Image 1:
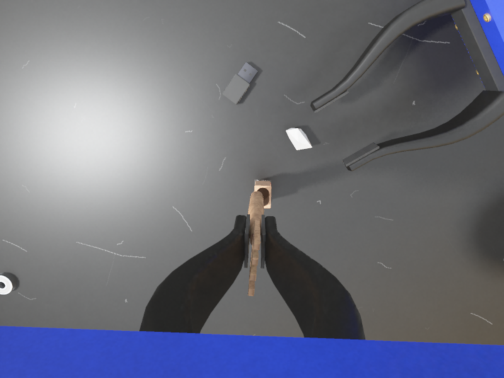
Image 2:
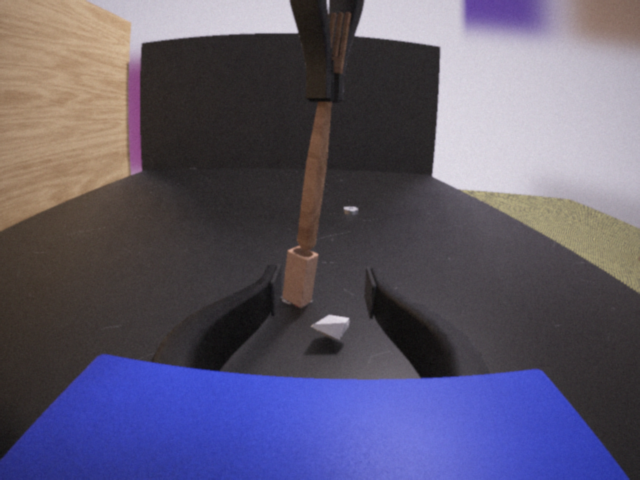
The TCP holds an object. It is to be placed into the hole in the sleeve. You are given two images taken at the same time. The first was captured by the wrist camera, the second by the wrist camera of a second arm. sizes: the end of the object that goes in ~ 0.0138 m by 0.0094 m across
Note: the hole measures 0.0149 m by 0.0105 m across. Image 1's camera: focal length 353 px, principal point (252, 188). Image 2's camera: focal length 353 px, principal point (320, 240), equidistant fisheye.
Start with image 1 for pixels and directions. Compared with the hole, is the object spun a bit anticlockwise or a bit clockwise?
clockwise
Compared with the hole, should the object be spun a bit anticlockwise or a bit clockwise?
anticlockwise
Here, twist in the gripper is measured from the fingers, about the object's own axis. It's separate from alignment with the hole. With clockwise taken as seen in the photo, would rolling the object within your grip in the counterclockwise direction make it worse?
No
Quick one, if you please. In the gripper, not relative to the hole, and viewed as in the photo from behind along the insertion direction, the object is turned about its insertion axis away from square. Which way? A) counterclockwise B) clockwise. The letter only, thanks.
B
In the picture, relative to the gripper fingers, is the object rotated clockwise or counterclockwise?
It's rotated clockwise.
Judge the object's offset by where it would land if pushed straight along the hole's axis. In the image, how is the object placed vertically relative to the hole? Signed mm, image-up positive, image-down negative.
-1 mm
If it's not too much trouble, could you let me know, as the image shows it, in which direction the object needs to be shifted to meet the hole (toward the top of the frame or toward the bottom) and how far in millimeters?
Toward the top of the frame, 1 mm
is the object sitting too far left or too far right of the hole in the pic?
too far left
